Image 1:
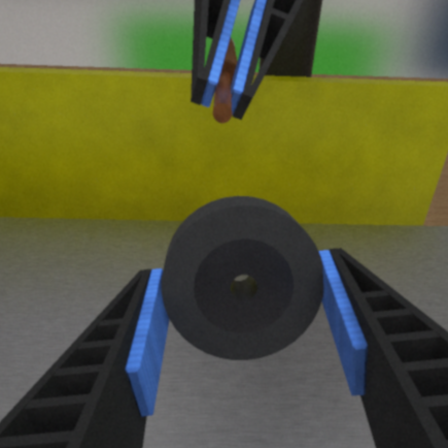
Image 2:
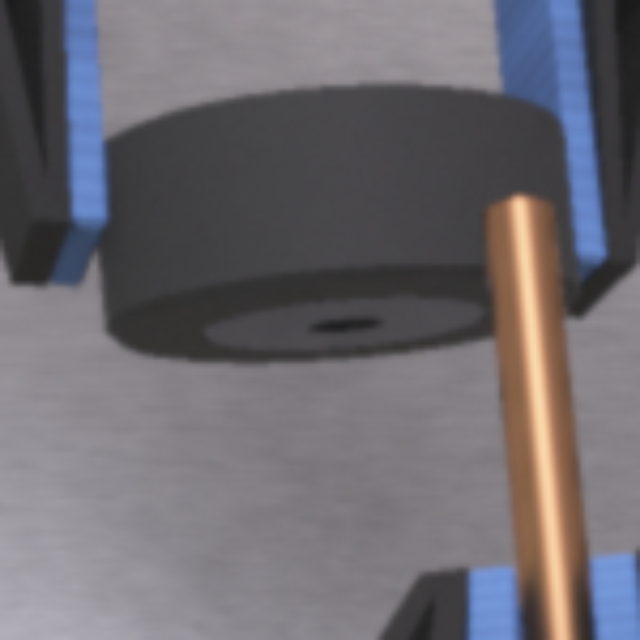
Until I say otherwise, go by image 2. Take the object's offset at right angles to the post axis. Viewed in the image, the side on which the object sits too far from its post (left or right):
Left
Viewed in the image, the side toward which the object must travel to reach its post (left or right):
Right
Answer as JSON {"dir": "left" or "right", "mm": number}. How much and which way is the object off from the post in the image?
{"dir": "left", "mm": 11.8}
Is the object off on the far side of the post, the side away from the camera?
Yes
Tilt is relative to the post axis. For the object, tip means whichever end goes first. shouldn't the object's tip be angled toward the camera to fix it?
yes
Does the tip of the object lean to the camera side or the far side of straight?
It leans to the far side, by 12°.
